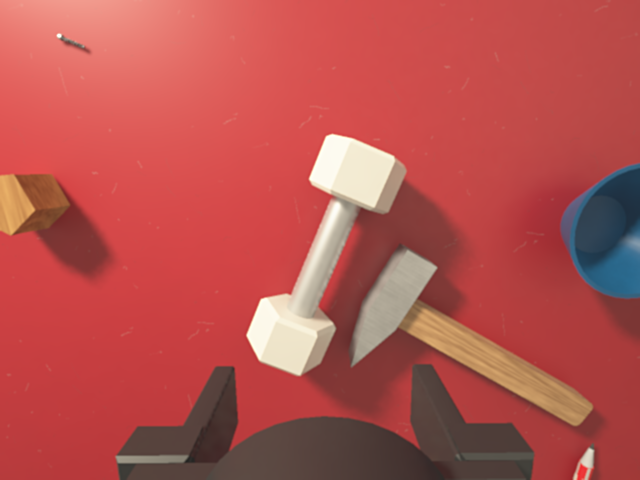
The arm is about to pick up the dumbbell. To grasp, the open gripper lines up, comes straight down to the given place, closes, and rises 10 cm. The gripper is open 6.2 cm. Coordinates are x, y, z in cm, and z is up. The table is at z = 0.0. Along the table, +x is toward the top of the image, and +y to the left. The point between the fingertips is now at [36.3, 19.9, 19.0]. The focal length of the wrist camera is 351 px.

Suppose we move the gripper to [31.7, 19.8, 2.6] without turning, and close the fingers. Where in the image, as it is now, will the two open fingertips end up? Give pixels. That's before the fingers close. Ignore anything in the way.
[287, 321] and [360, 320]

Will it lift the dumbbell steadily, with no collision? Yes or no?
No

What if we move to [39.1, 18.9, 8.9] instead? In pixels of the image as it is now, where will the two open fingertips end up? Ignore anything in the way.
[290, 253] and [388, 251]

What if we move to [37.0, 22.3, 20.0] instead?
[155, 392] and [344, 390]

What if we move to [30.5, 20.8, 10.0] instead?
[260, 387] and [356, 386]

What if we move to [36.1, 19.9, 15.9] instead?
[254, 353] and [392, 351]

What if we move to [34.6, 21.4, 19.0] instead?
[199, 432] and [367, 431]
